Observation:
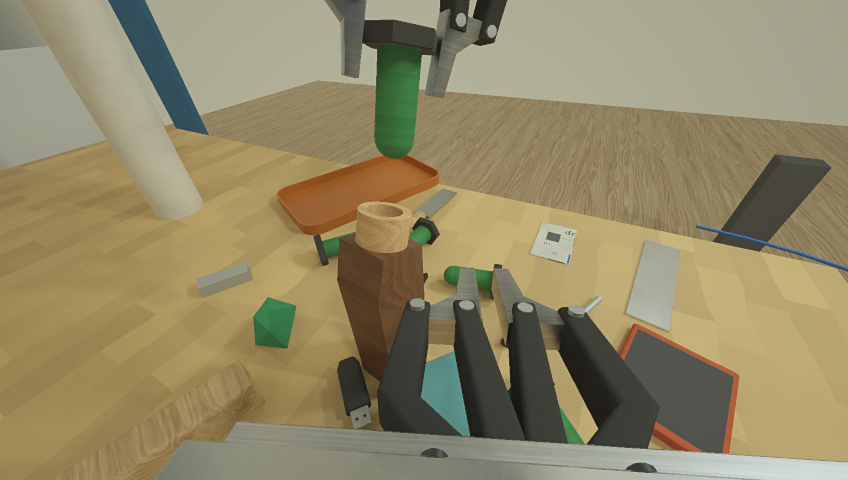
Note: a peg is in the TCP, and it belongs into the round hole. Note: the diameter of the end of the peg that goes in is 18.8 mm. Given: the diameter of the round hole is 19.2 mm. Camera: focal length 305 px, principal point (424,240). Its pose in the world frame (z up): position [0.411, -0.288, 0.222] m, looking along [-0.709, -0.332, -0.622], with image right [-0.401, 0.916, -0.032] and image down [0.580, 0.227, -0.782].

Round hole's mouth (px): (385,210)
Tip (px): (393,158)
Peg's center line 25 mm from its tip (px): (396,101)
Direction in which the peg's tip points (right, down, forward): [-0.11, 0.90, 0.43]
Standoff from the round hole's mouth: 27.9 mm
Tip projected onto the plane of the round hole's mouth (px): (386,212)
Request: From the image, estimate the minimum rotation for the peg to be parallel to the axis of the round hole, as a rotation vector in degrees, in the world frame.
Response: [-2, -3, 0]
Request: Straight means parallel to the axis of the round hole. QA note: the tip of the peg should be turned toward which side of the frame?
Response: Left
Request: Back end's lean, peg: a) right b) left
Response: b
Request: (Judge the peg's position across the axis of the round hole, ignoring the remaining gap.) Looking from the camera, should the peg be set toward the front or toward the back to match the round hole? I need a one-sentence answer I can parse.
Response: It should be set toward the back.
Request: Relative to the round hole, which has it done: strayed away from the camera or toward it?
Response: toward
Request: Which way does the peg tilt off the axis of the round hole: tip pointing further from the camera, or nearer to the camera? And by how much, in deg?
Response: 2 deg further
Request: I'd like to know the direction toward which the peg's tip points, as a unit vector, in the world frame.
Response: [0.26, -0.04, -0.96]
